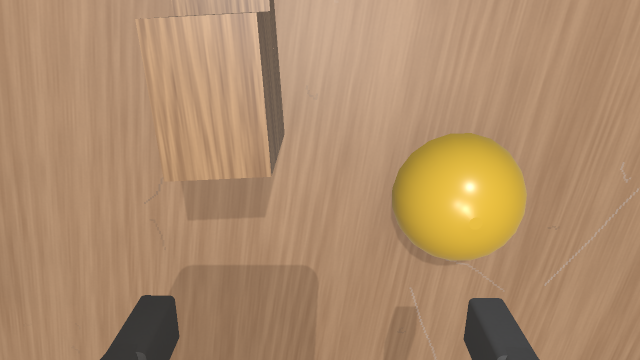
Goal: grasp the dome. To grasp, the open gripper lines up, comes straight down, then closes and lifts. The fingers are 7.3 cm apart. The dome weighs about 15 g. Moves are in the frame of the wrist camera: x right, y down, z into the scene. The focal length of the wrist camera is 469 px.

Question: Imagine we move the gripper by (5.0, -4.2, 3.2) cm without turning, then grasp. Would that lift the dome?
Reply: No

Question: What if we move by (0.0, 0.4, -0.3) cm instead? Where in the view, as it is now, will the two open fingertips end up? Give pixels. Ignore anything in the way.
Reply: (174, 337) and (468, 340)

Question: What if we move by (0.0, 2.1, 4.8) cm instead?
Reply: (218, 335) and (423, 337)

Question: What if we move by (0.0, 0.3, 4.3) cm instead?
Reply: (215, 288) and (426, 290)

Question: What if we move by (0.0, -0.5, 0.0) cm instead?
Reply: (177, 297) and (465, 300)

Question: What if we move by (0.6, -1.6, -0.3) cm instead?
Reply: (196, 257) and (493, 260)

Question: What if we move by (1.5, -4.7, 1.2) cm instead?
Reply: (245, 138) and (506, 140)

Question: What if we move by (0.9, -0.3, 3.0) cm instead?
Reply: (235, 281) and (464, 283)
